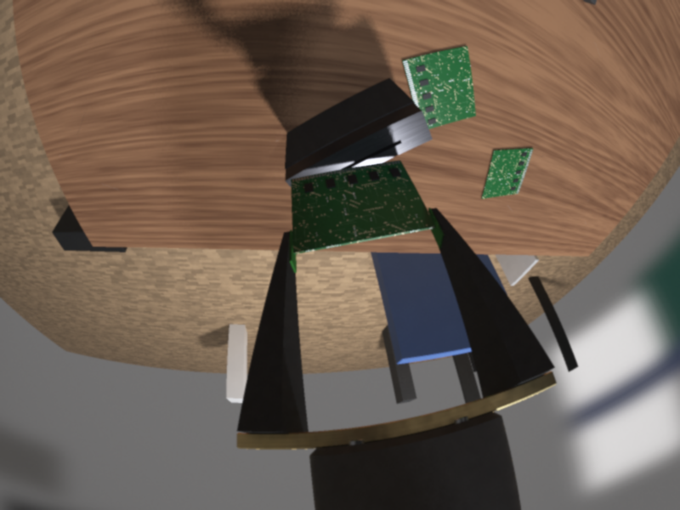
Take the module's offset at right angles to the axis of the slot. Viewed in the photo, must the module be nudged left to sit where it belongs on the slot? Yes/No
No
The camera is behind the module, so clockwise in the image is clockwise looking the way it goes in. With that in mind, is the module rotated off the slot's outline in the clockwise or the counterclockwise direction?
It's rotated off in the clockwise direction.
